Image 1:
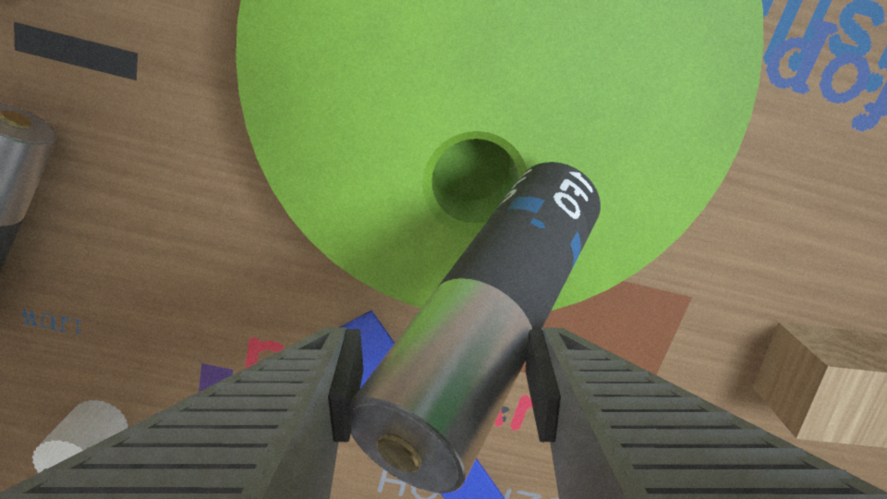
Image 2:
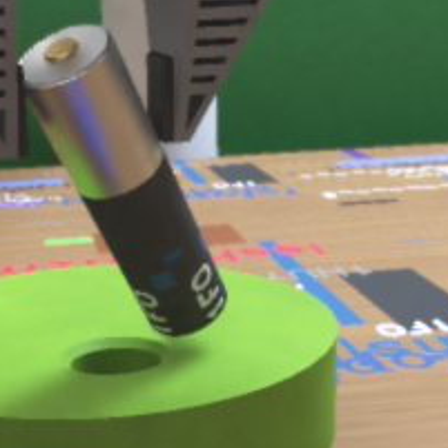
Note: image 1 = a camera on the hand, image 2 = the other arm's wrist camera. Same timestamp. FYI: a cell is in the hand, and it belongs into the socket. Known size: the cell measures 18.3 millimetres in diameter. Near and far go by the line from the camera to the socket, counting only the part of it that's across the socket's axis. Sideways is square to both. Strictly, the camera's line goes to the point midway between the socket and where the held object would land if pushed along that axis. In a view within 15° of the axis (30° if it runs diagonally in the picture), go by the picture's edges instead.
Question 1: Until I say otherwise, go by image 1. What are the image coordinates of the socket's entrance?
(475,184)
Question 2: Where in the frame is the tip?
(557,200)
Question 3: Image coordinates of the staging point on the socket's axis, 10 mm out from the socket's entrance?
(478,197)
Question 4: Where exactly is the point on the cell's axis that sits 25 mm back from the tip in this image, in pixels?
(513,270)
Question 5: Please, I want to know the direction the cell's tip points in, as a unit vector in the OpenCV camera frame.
[0.46, -0.57, 0.69]
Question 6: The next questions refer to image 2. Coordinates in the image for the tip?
(187,306)
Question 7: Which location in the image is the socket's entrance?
(115,354)
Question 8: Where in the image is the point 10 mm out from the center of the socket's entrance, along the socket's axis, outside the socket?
(112,310)
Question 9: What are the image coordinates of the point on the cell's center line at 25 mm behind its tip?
(146,222)
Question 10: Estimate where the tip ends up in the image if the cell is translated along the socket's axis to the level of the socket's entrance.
(188,343)
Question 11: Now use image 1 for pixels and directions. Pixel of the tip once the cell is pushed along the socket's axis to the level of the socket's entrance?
(550,188)
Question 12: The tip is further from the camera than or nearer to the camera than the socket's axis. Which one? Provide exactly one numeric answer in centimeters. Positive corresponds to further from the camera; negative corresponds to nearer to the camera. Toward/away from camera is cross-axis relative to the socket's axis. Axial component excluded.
0.8
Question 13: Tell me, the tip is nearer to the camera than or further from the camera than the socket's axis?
further
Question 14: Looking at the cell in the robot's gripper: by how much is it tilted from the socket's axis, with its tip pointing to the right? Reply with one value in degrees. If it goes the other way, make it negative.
31.7
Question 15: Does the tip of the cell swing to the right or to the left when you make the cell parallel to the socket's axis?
left
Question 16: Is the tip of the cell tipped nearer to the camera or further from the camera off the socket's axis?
nearer
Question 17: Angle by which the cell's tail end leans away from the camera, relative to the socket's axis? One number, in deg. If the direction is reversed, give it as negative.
3.9
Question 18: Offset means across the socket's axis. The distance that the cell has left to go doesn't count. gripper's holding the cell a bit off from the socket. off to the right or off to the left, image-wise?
to the right
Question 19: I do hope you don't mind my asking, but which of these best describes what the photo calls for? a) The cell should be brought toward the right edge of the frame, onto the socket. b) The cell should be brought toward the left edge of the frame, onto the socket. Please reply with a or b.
b
